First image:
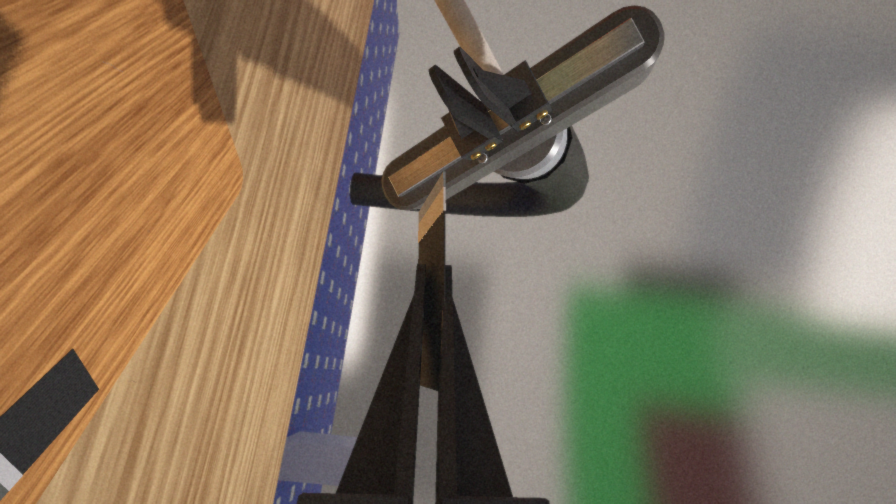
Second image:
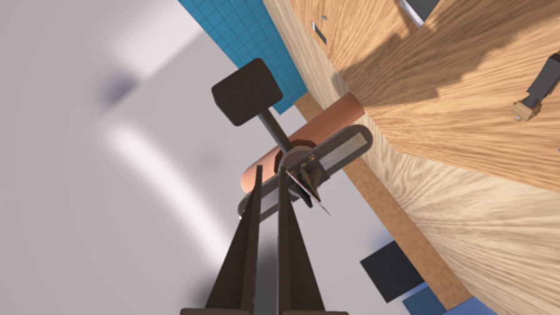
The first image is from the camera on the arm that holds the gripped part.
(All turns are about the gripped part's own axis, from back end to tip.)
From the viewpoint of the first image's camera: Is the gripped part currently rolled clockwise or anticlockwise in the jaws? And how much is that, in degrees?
13° clockwise

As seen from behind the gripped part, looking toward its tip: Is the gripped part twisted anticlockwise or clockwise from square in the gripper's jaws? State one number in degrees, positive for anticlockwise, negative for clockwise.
-13

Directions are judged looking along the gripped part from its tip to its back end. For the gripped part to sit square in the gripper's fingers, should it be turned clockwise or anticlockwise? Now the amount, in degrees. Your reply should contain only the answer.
13° clockwise

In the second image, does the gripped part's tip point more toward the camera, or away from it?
Toward

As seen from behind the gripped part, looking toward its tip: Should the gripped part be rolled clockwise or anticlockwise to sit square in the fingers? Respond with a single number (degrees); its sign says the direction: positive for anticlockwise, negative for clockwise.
13
